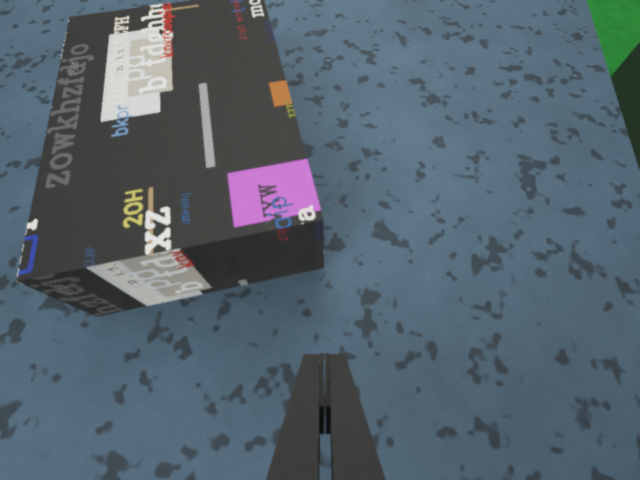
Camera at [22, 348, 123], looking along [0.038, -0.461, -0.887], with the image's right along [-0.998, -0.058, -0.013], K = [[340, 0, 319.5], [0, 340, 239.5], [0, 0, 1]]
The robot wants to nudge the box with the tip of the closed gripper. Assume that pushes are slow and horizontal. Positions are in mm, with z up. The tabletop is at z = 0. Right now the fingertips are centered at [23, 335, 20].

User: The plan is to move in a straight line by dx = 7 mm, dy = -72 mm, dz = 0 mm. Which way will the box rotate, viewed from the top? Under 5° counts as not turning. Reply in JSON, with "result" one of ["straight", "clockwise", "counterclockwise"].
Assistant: {"result": "counterclockwise"}

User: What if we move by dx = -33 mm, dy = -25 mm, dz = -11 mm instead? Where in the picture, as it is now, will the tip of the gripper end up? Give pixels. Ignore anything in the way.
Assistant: [422, 300]
